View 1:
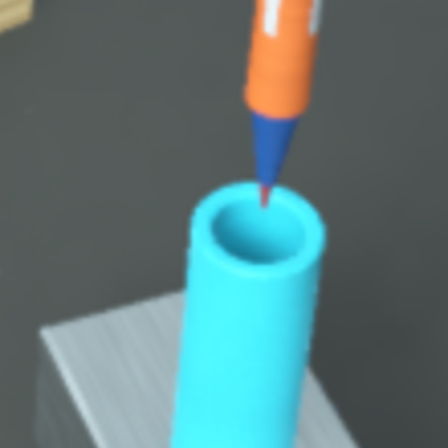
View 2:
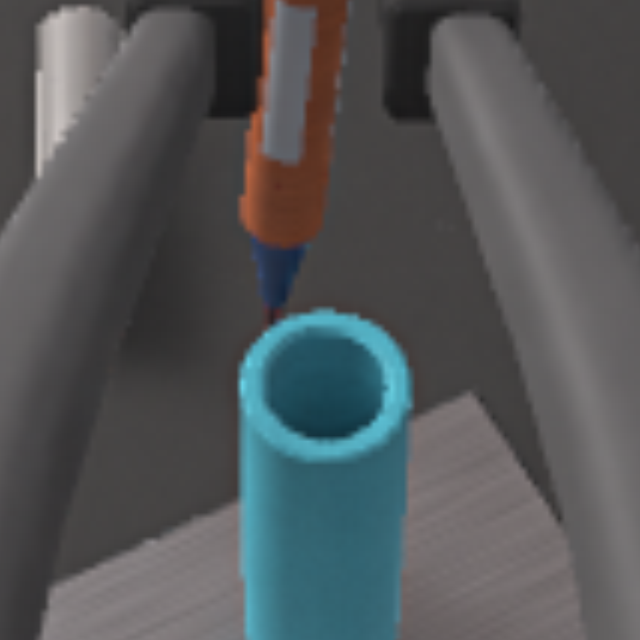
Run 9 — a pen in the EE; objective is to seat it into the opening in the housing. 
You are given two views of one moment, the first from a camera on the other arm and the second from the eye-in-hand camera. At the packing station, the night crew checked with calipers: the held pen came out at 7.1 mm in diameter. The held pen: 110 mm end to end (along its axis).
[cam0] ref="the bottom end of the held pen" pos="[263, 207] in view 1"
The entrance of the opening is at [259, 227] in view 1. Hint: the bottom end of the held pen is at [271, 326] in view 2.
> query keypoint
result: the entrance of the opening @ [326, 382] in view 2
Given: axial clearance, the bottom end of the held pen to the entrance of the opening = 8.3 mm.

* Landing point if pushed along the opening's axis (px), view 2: [271, 382]
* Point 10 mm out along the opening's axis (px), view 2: [327, 315]
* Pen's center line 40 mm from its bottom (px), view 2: [303, 22]
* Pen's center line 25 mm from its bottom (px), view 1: [285, 34]
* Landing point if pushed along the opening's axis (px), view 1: [257, 257]
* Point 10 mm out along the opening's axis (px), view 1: [266, 166]

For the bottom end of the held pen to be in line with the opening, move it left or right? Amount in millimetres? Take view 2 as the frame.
Right, 5.1 mm

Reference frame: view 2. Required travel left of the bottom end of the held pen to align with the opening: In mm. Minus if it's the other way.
-5.1

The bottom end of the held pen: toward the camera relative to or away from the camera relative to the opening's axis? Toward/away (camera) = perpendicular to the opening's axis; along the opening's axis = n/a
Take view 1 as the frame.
Toward

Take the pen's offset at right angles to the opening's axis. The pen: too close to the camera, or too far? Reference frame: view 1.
Too close
